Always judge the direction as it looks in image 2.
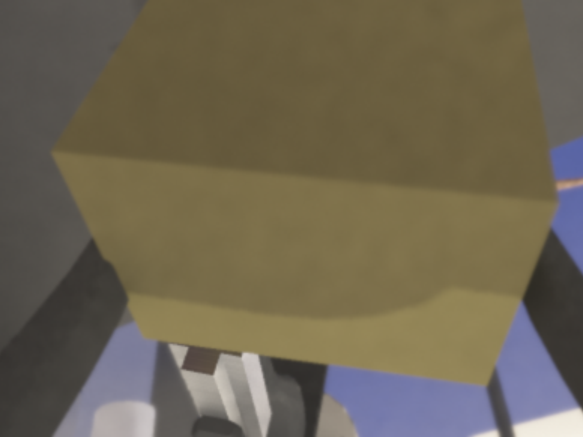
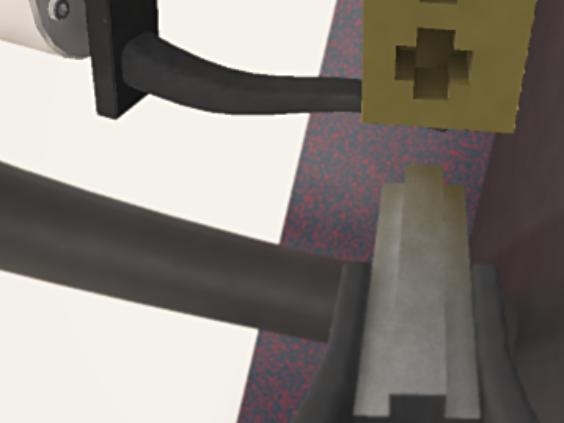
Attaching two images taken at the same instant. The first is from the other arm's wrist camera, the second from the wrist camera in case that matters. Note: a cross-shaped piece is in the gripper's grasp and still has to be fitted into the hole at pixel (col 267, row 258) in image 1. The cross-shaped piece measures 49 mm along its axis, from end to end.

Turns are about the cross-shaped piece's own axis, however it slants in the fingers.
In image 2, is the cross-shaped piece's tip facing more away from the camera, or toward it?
Away
